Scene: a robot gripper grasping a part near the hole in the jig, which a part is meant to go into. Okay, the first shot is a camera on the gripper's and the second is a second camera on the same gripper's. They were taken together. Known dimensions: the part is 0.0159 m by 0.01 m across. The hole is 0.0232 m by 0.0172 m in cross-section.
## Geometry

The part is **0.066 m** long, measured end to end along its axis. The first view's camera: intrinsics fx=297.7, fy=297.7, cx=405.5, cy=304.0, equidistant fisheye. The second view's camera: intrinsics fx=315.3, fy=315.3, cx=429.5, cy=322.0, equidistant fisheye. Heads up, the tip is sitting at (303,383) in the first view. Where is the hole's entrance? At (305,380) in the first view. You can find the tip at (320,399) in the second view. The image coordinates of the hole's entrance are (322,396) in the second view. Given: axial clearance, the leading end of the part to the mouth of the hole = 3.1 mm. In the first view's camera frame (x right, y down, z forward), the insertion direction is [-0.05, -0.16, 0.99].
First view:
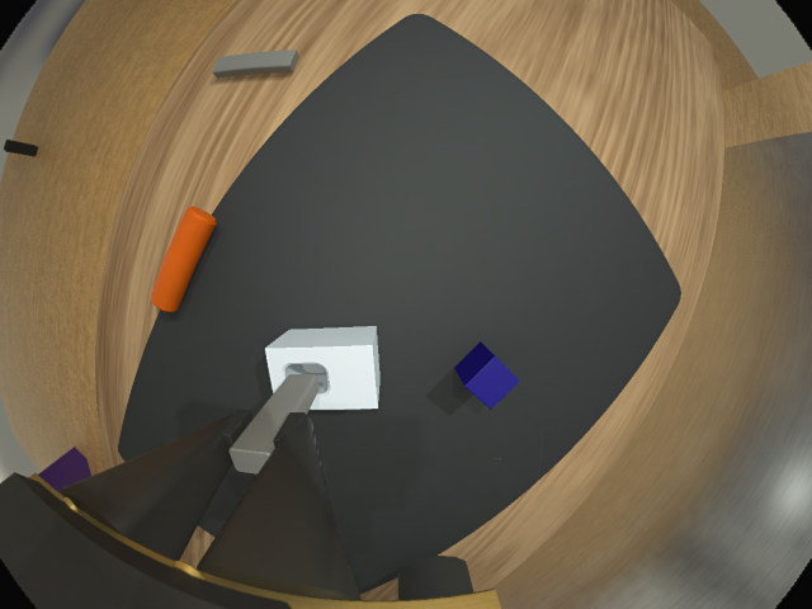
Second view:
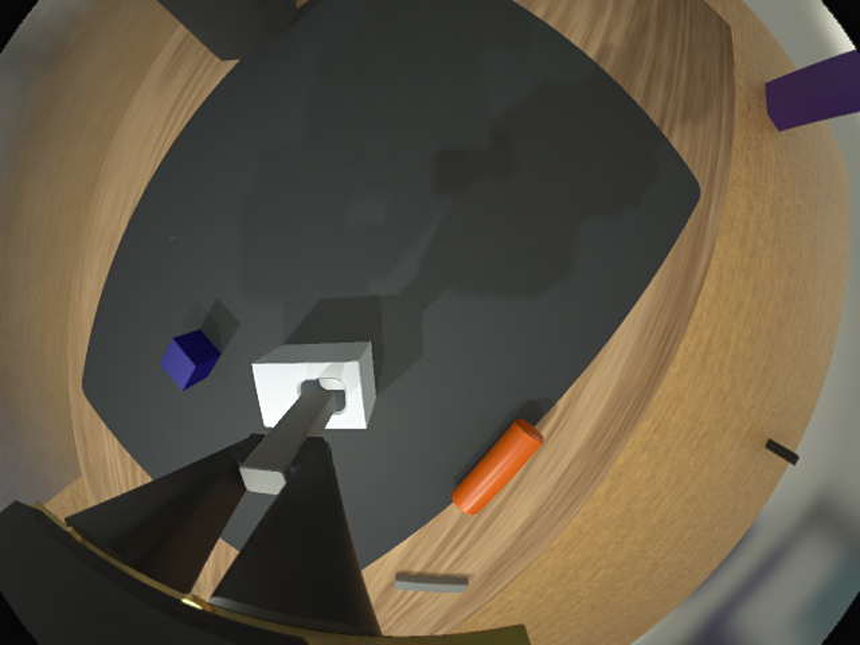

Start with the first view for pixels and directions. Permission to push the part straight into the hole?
Yes. It's lined up and straight, so guide it straight in.
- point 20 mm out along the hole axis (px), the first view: (294,397)
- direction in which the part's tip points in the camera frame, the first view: [-0.04, -0.16, 0.99]
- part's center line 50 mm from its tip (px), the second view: (281,455)
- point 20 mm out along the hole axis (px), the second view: (309,414)
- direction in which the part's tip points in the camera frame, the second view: [-0.04, -0.16, 0.99]
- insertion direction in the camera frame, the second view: [-0.04, -0.16, 0.99]
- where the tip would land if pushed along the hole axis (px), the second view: (322,396)
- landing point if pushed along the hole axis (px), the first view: (305,380)
